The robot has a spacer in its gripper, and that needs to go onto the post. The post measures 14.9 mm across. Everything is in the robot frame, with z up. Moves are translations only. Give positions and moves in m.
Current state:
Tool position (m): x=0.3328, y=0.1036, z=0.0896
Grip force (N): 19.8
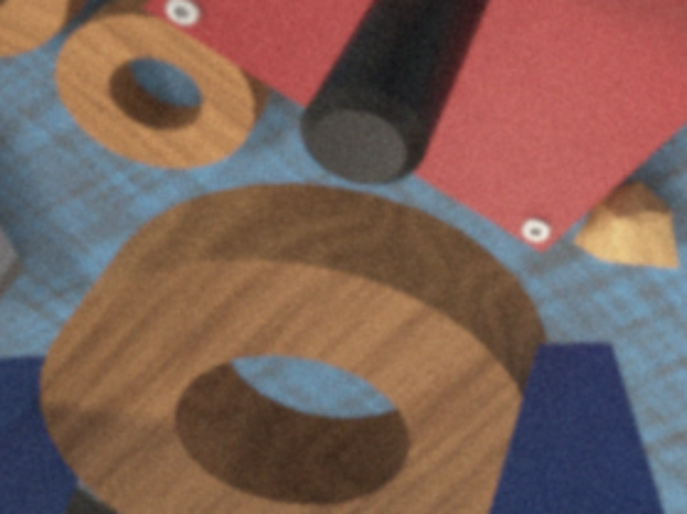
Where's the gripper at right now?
x=0.3328, y=0.1036, z=0.0896
